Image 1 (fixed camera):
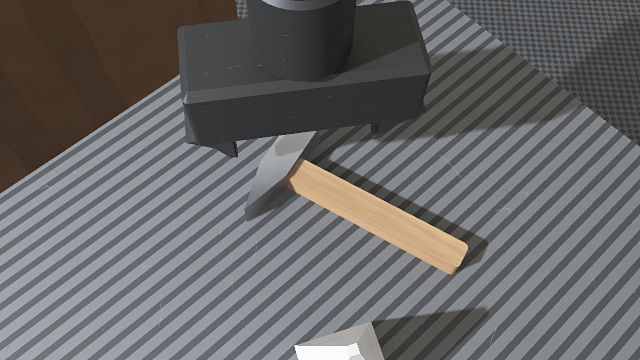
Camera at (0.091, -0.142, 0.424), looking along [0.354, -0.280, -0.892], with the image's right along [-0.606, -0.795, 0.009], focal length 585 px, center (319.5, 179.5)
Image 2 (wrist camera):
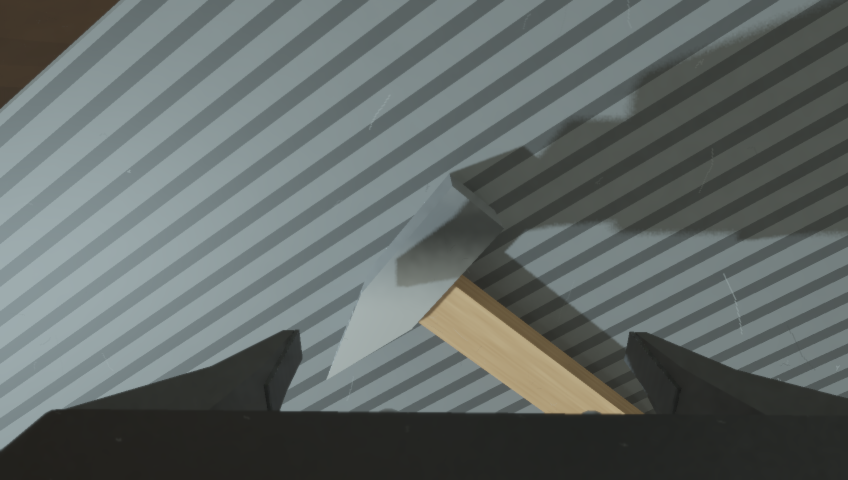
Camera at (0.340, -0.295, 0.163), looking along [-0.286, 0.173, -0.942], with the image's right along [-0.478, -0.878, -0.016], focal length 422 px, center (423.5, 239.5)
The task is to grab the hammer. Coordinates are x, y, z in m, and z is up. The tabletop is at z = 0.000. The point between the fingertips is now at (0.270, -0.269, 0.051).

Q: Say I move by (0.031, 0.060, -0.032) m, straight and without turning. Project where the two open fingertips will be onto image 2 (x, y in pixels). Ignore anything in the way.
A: (152, 298) and (411, 300)

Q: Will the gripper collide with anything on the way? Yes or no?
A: Yes
